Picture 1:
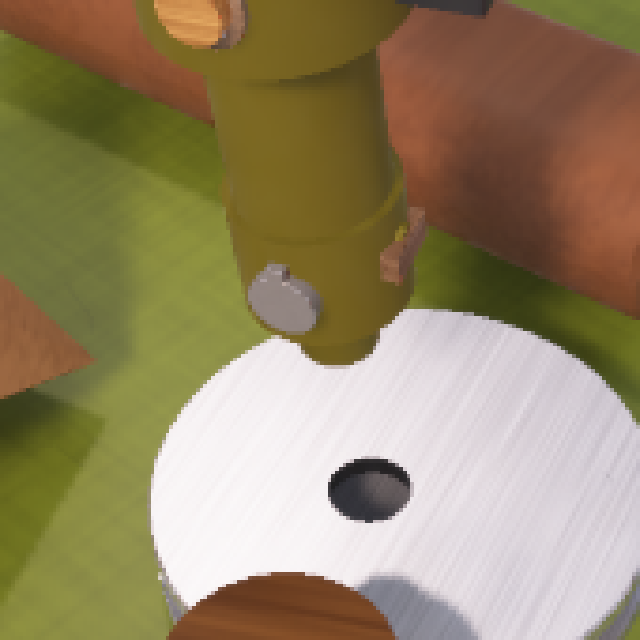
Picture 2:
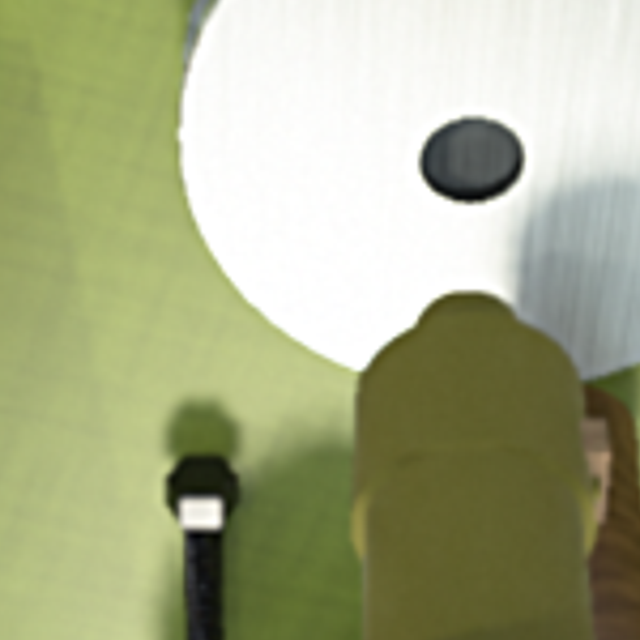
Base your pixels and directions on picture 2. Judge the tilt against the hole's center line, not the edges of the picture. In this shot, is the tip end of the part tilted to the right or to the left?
It's tilted to the right.

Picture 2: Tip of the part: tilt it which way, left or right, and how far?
3° to the left

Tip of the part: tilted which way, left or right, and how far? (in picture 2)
3° to the right

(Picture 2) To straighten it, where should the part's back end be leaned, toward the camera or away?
It should be leaned toward the camera.

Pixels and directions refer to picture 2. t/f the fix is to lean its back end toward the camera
true

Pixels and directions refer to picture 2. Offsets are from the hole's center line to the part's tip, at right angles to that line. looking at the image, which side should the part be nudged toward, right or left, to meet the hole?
right

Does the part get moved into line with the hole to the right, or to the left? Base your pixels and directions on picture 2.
right
